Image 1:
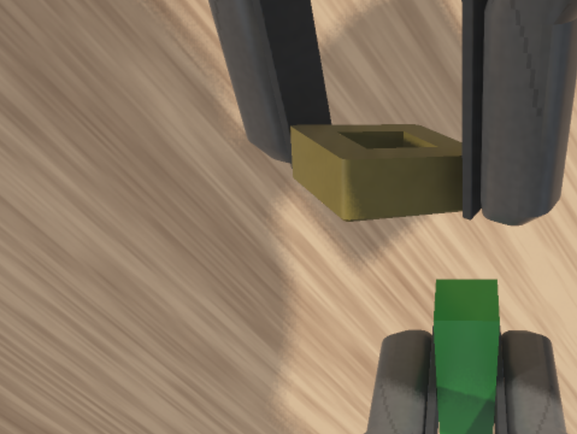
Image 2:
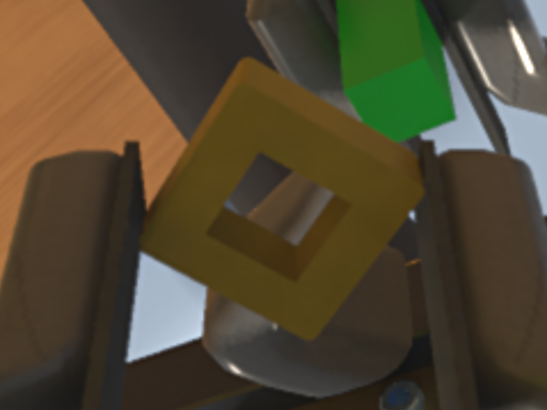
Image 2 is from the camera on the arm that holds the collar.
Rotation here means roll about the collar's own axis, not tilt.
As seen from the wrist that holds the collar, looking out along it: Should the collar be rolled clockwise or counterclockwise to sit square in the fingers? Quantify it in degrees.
Counterclockwise, 32 degrees
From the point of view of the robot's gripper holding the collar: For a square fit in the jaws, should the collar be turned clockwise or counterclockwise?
Counterclockwise
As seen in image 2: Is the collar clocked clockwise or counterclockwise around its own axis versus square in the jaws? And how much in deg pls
Clockwise, 32 degrees
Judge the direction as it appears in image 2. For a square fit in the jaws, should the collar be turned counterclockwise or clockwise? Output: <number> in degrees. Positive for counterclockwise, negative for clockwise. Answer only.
32
